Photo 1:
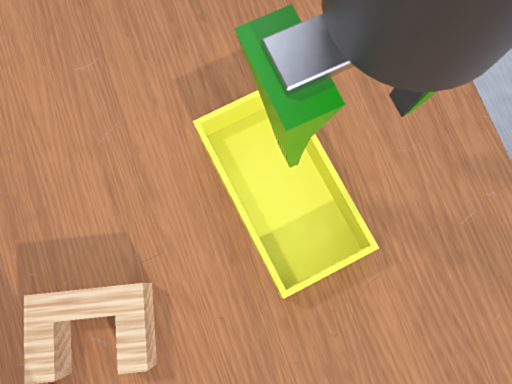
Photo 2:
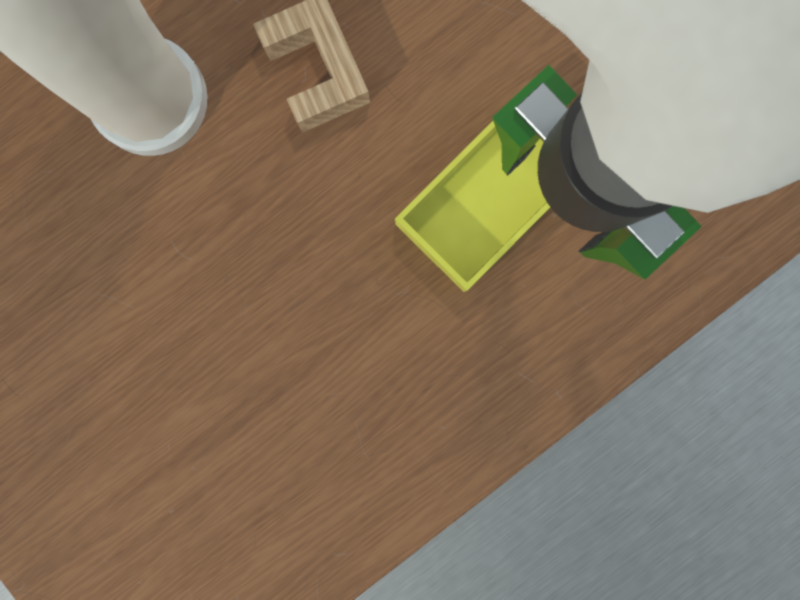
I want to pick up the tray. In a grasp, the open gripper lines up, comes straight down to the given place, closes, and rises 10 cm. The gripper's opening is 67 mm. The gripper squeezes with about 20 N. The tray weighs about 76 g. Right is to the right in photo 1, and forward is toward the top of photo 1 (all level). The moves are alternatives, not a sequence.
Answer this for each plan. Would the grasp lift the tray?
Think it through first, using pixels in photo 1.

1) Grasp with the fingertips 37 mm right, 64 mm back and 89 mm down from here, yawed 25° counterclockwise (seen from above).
Open fingertips: (346, 286) and (401, 216)
Their height above the table: 15 mm
Way in: clear.
The fingers overlap it by 19 mm from their tips.
They meet a corner or a slope.
That's too steep for friction to hold.
Answer: No.

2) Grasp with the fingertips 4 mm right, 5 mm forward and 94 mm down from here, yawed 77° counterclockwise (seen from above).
Open fingertips: (316, 123) and (337, 204)
Their height above the table: 9 mm
Way in: a finger hits the tray at (350, 197).
Answer: No.

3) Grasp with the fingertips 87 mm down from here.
Open fingertips: (282, 185) and (361, 149)
Their height above the table: 17 mm
Way in: clear.
The fingers overlap it by 18 mm from their tips.
Width at the pads: 3 mm
Once gripped, the pads press on it head-on.
Weight: about 76 g
Center of mass: (281, 189), 36 mm horizontally from the middle of where it's gripped
The pads can hold that.
Answer: Yes.

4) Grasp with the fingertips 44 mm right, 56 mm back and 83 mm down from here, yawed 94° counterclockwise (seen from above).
Open fingertips: (361, 200) and (409, 281)
Their height above the table: 20 mm
Way in: clear.
Between the pads: nothing. They close 2 mm to the side of it.
Answer: No.

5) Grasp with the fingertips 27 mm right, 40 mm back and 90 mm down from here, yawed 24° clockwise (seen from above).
Open fingertips: (314, 221) and (403, 219)
Their height above the table: 13 mm
Way in: clear.
The fingers overlap it by 21 mm from their tips.
Width at the pads: 11 mm
Once gripped, the pads press on it head-on.
Weight: about 76 g
Center of mass: (281, 189), 58 mm horizontally from the middle of where it's gripped
The pads can hold that.
Answer: Yes.

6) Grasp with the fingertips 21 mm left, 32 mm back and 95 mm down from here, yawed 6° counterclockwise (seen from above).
Open fingertips: (257, 232) and (331, 187)
Their height above the table: 9 mm
Way in: a finger hits the tray at (332, 171).
Answer: No.
